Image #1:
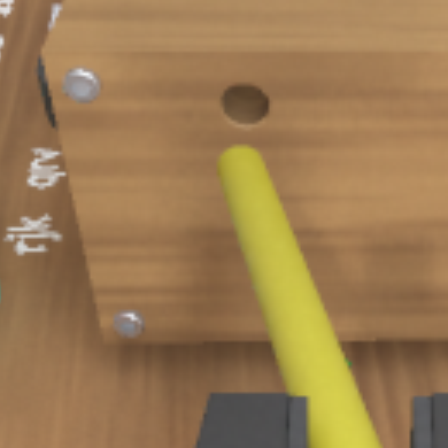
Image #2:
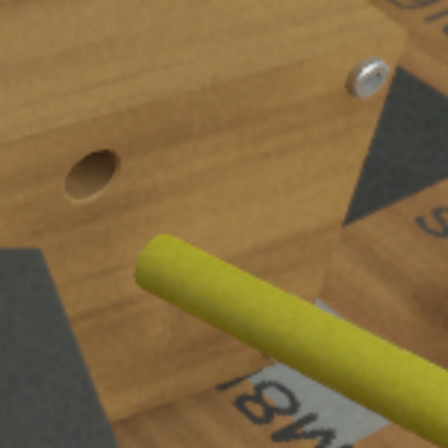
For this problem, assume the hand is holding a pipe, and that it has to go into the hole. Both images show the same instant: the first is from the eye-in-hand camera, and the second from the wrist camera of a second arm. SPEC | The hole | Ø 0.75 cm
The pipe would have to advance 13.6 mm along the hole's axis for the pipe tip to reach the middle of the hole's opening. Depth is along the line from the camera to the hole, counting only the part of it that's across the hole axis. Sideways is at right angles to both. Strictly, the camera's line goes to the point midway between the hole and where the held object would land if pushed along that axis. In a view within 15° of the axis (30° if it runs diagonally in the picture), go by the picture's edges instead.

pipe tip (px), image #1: (240, 167)
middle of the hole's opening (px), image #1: (245, 106)
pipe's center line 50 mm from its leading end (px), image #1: (300, 332)
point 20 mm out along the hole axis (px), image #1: (234, 177)
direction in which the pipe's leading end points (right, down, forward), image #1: [-0.28, -0.48, 0.83]
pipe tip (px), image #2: (155, 261)
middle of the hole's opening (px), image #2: (92, 177)
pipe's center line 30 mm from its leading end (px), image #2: (386, 379)
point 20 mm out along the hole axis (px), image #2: (191, 280)
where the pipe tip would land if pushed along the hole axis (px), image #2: (90, 192)
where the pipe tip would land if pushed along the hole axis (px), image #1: (247, 120)
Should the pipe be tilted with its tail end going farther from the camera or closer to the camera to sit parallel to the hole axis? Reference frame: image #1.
farther
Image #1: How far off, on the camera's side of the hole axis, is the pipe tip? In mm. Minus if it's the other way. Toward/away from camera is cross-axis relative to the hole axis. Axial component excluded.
-3
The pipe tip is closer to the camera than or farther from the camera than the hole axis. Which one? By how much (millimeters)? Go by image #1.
farther, 3 mm
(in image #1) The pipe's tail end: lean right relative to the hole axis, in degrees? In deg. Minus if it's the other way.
11.2
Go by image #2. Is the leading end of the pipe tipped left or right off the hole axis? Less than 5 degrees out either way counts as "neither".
left
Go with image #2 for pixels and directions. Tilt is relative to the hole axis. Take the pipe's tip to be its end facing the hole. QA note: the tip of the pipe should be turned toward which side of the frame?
Right
